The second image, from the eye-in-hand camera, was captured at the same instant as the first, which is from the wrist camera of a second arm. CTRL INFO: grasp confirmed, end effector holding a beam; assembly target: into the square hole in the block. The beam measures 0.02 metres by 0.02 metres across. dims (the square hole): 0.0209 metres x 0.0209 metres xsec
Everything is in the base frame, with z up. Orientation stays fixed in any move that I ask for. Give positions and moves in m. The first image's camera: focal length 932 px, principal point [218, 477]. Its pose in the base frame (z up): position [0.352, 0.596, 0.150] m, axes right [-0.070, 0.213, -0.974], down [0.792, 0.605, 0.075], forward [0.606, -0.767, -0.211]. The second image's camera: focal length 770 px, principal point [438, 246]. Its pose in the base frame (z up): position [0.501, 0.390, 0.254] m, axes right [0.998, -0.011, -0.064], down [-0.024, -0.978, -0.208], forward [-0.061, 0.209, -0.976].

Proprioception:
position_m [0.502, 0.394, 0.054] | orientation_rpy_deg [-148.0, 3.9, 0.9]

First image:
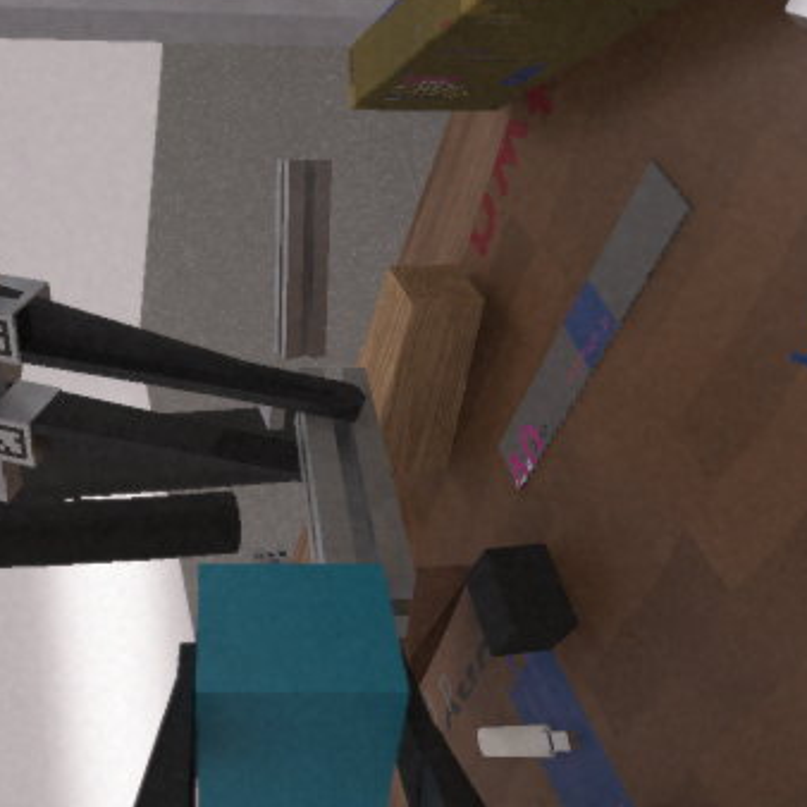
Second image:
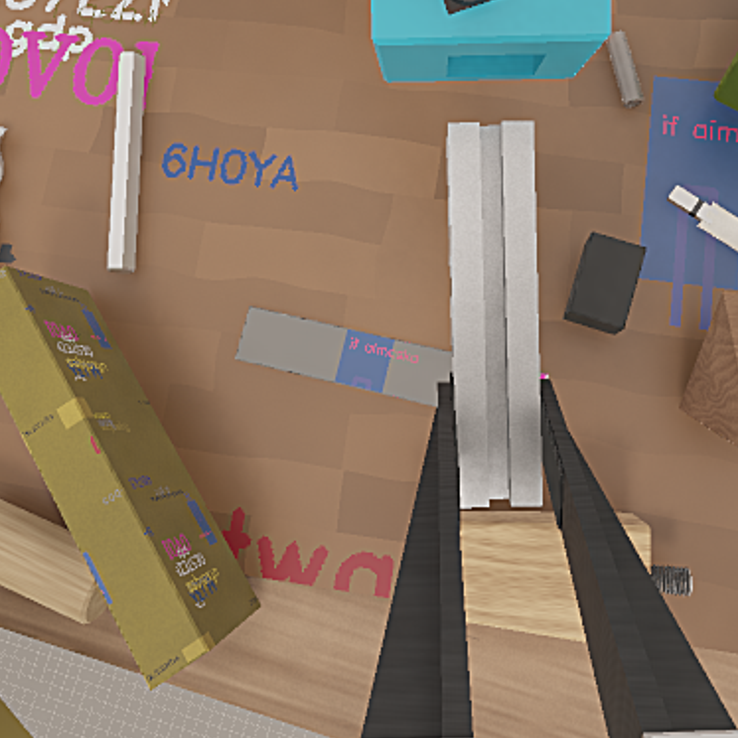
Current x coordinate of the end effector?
0.502
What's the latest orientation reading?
[-148.0, 3.9, 0.9]
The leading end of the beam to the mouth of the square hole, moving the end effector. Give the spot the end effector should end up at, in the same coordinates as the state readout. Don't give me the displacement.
[0.504, 0.402, 0.073]
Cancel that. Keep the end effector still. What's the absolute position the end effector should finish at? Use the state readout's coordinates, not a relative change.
[0.502, 0.394, 0.054]
